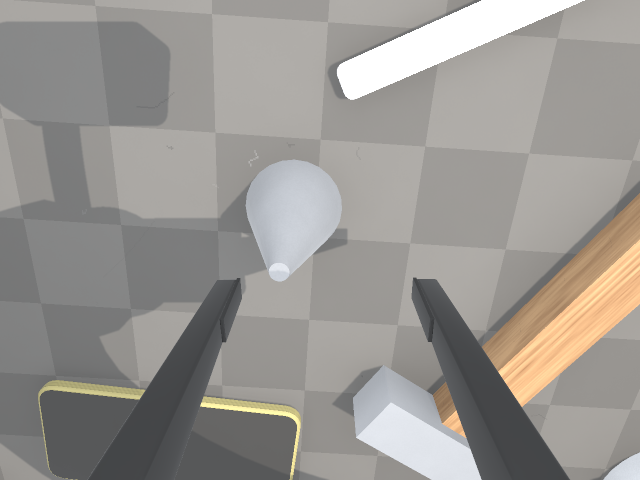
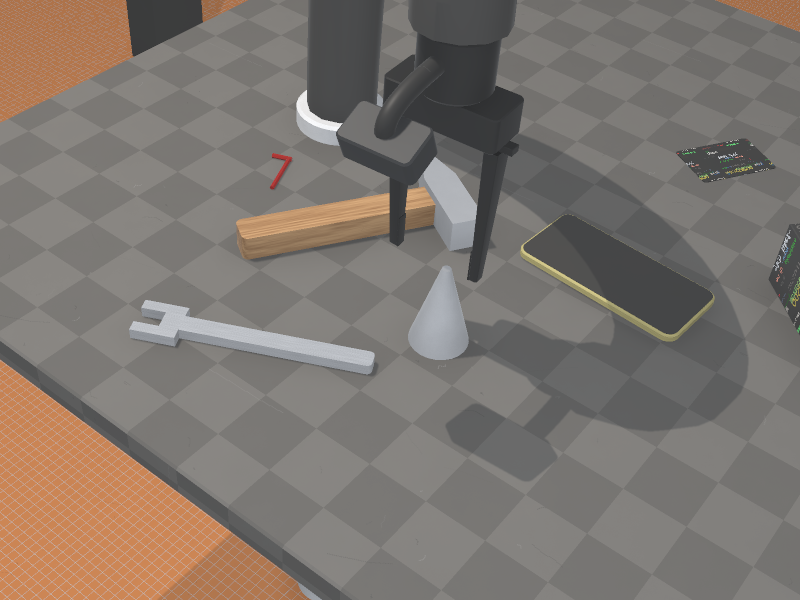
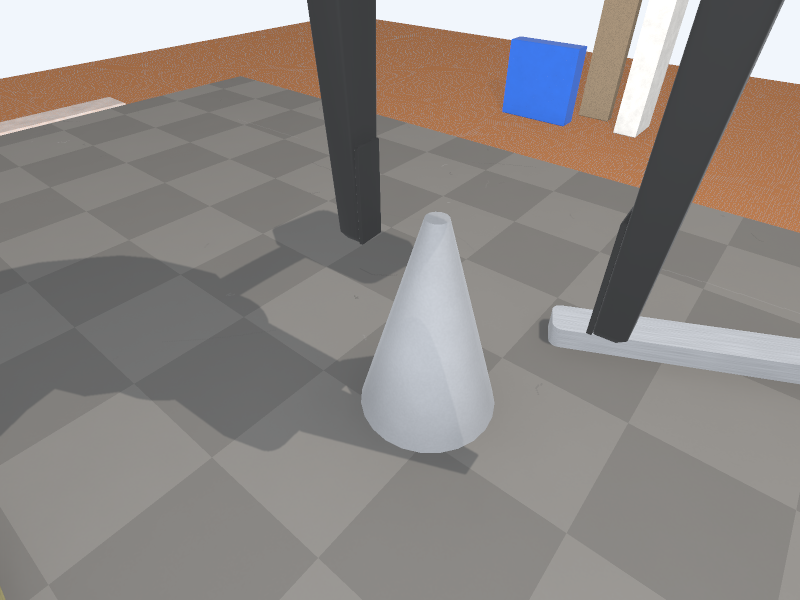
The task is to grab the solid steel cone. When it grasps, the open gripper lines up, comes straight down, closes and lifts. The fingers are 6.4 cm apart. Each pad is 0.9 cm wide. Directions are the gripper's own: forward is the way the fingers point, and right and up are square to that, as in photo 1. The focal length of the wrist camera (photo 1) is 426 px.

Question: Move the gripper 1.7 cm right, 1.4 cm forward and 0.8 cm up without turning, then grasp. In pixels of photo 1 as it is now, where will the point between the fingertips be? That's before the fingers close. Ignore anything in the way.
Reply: [370, 253]

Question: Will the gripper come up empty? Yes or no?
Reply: Yes

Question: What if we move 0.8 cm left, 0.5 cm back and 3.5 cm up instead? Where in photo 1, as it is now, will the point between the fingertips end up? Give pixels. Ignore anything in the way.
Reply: [300, 203]

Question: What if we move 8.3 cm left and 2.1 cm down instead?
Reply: [116, 335]

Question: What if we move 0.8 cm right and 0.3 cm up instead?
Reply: [347, 279]

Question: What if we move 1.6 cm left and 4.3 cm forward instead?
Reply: [291, 244]
